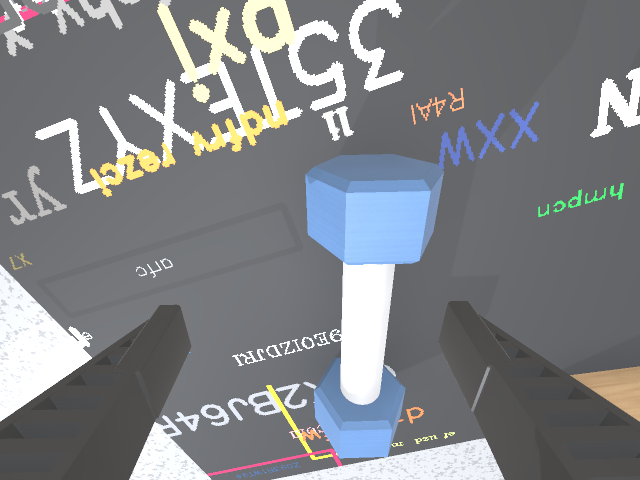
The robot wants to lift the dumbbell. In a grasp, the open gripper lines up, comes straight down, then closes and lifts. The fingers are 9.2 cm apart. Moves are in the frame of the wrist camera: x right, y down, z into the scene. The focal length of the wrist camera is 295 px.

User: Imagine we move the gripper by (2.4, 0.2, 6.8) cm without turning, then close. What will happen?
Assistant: It's held firmly, and lifts cleanly.

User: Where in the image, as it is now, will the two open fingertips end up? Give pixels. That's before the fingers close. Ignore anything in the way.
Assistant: (280, 296) and (435, 294)

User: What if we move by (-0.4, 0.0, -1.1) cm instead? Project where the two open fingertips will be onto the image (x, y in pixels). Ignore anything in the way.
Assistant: (158, 337) and (444, 332)

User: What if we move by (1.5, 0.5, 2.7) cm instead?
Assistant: (246, 320) and (450, 317)

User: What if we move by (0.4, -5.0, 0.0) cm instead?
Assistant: (198, 187) and (453, 185)

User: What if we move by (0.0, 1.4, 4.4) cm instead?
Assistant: (225, 329) and (406, 326)

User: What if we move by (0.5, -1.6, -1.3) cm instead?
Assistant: (184, 287) and (475, 283)

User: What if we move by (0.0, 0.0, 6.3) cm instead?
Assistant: (236, 294) and (396, 292)

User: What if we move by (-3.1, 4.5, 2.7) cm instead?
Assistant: (145, 410) and (350, 406)

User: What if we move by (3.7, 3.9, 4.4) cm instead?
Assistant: (298, 378) and (478, 375)
